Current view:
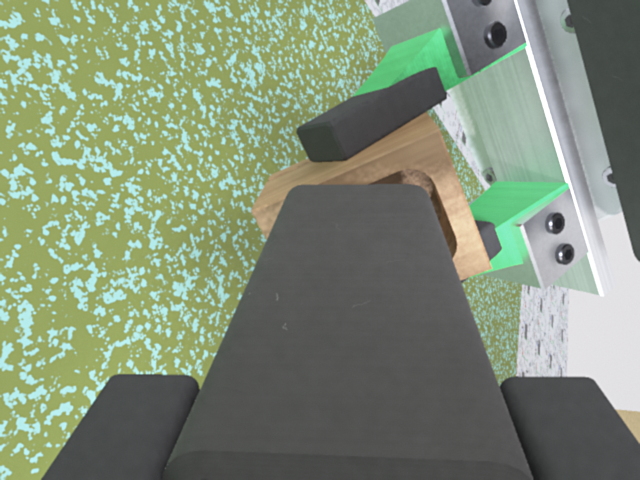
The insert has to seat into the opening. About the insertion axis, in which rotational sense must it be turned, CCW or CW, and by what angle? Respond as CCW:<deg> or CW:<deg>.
CCW:23.8
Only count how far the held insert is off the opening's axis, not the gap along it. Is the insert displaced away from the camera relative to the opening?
No
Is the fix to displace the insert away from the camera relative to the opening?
Yes
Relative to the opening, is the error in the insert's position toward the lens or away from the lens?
Toward the lens
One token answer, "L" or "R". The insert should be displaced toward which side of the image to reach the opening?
R
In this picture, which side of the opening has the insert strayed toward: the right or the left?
It has strayed toward the left.
